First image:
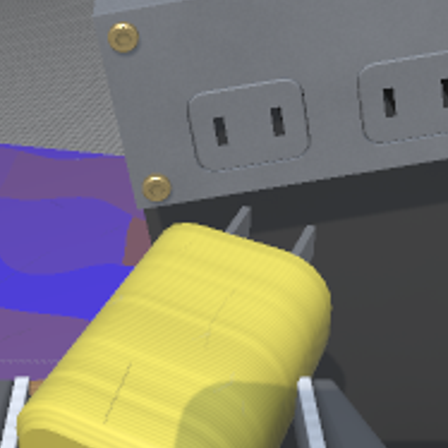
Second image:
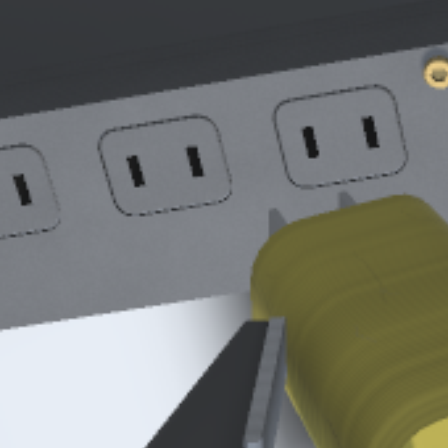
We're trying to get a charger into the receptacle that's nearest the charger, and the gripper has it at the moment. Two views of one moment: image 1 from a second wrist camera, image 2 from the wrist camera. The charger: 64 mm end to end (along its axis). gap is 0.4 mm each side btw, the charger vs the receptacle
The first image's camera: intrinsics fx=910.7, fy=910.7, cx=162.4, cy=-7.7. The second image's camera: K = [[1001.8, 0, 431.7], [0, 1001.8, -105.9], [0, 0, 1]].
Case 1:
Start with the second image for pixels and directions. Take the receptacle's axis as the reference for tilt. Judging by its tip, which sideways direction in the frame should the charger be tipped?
Right
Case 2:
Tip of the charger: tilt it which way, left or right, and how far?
26° to the right
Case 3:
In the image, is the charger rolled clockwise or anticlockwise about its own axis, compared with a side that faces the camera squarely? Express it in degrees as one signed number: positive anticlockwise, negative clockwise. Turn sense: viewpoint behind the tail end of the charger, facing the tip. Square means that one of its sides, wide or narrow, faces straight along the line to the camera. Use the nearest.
-29
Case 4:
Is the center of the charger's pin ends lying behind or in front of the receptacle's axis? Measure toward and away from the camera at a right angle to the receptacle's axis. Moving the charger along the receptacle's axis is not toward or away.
in front
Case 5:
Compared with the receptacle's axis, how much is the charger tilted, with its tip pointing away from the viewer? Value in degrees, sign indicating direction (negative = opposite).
8
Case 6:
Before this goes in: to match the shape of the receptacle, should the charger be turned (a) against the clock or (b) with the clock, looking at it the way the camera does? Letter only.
a
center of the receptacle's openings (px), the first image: [249, 126]
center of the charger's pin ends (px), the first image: [278, 228]
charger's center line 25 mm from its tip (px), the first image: [225, 314]
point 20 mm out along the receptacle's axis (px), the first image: [259, 176]
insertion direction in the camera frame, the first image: [-0.01, -0.36, 0.93]
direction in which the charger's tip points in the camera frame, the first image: [0.45, -0.35, 0.82]
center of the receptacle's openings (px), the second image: [340, 137]
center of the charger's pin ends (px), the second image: [307, 215]
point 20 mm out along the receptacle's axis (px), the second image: [329, 188]
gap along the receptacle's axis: 33.7 mm
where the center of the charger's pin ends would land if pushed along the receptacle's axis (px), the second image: [329, 125]
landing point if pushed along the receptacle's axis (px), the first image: [258, 137]
